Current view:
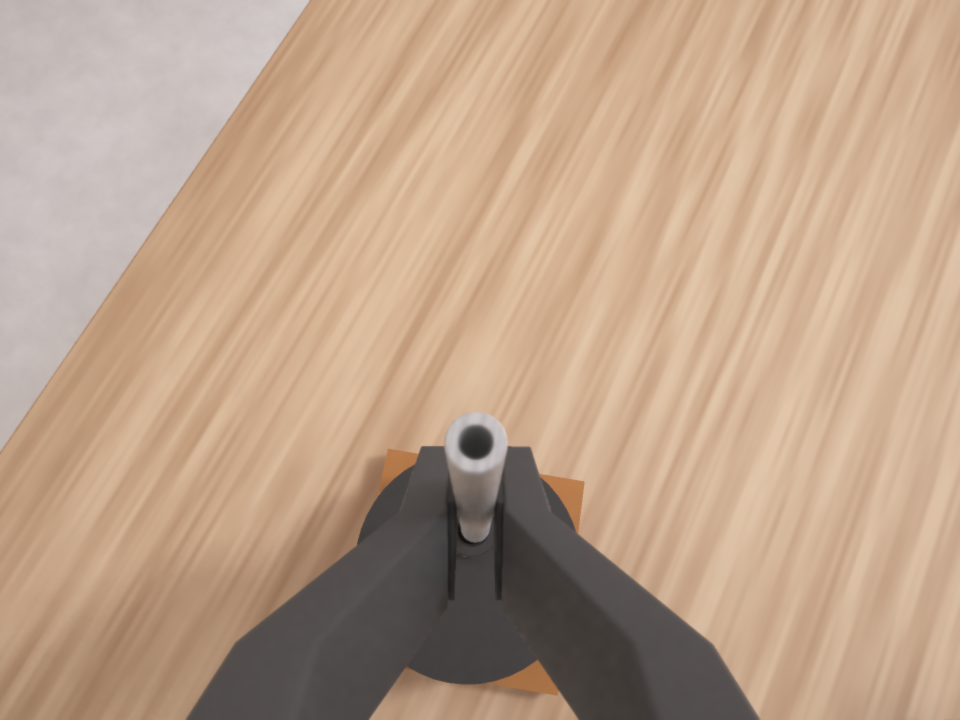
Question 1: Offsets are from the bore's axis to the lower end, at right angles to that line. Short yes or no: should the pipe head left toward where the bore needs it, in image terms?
Yes
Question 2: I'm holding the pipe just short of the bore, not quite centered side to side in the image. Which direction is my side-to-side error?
Rightward.
